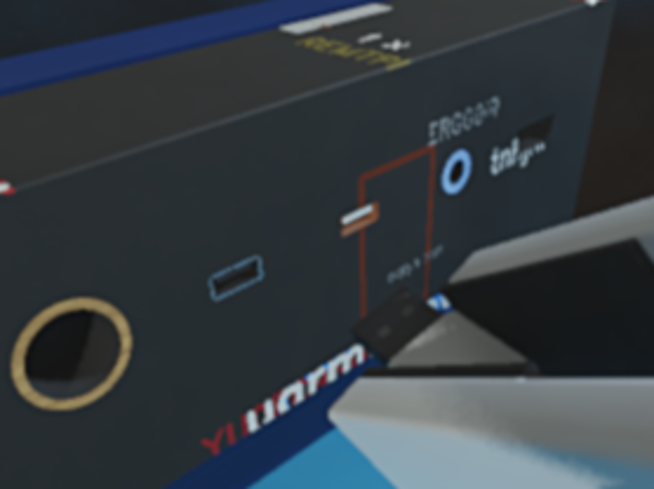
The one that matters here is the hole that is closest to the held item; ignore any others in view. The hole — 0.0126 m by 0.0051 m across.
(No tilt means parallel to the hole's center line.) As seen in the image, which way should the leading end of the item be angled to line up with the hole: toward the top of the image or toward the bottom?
bottom
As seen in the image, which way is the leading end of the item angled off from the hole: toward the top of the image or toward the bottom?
top
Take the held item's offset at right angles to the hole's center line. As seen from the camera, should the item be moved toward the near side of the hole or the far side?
far
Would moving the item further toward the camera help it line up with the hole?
No
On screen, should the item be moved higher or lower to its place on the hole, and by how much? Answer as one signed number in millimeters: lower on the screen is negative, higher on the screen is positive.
-7 mm
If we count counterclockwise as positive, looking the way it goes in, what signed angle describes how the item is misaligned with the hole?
21°
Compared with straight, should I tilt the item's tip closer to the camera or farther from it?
Closer to the camera.
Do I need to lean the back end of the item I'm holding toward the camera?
No.
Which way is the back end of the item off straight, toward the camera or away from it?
Toward the camera, by 7°.
